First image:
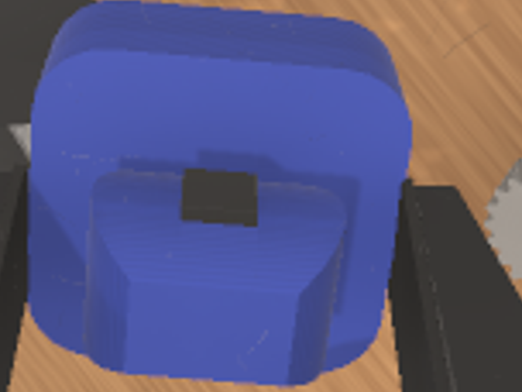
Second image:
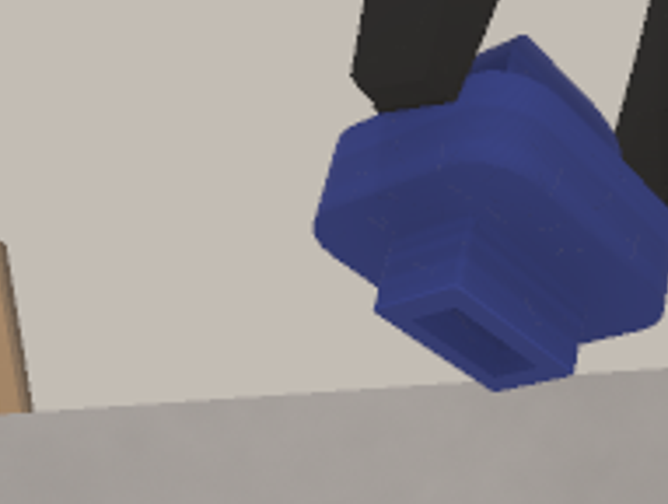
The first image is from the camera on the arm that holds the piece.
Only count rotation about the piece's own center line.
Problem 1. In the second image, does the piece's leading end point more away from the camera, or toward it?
toward

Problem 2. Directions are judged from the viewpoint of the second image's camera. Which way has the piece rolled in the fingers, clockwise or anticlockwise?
anticlockwise

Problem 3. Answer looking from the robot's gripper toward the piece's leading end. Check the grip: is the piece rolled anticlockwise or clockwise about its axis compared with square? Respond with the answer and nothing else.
clockwise
